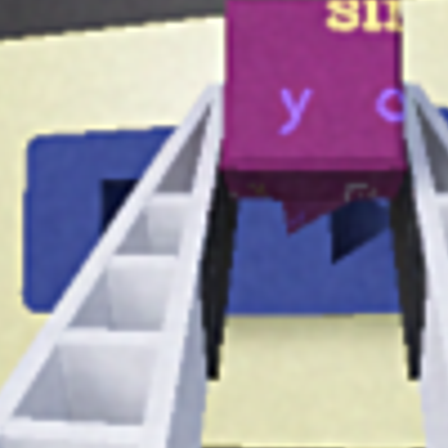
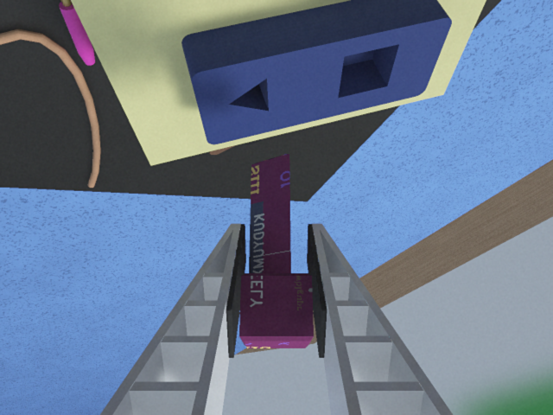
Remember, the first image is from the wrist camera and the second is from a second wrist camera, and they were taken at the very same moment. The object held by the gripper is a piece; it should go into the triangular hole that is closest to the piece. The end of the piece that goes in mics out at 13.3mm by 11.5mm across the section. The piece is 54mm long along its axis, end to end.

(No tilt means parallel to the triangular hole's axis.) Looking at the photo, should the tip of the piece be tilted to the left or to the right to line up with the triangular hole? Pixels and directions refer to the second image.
To the left.
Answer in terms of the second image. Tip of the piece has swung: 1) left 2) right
2
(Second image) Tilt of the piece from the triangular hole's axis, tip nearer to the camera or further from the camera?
nearer
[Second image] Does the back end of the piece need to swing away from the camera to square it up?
No
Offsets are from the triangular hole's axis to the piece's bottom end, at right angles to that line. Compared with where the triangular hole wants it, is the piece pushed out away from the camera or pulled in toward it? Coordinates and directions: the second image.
Pushed out
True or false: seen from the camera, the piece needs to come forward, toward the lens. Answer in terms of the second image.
True
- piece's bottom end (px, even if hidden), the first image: [313, 193]
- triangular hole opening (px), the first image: [355, 220]
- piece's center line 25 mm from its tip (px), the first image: [313, 151]
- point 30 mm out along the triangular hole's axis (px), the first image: [305, 201]
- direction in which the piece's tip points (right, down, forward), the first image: [0.00, 0.35, 0.94]
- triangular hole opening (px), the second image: [254, 98]
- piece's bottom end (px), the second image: [276, 162]
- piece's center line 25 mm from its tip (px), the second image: [276, 239]
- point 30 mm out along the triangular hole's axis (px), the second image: [280, 171]
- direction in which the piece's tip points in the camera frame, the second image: [0.00, -0.92, 0.40]
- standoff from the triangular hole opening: 25.6 mm
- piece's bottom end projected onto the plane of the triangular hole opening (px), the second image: [255, 101]
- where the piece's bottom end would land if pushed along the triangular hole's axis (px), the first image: [354, 210]
